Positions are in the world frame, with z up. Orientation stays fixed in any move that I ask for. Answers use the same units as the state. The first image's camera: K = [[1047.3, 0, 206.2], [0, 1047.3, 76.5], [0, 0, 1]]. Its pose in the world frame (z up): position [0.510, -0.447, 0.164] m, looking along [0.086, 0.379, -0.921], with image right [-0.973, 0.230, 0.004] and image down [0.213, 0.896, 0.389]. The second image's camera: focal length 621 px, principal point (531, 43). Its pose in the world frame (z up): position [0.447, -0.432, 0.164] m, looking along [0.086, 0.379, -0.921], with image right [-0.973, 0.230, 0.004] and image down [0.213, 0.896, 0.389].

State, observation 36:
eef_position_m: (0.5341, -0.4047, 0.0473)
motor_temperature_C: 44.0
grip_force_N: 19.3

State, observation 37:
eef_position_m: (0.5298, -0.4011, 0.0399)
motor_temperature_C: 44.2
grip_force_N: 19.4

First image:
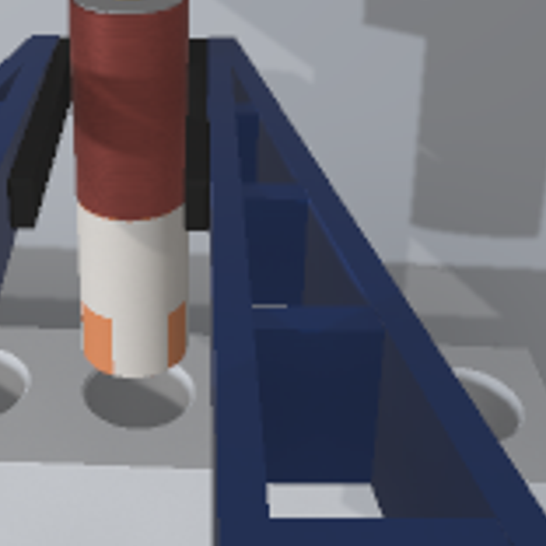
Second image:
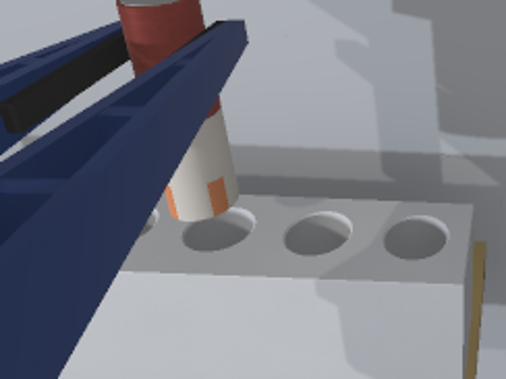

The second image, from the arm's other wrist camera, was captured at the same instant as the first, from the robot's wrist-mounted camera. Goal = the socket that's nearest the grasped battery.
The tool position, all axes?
(0.5298, -0.4011, 0.0399)
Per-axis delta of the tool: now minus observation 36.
(-0.0043, 0.0036, -0.0074)
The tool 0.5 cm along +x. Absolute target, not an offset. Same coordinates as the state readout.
(0.5348, -0.4011, 0.0399)
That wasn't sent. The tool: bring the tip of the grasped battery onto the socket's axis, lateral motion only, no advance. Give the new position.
(0.5293, -0.4010, 0.0370)
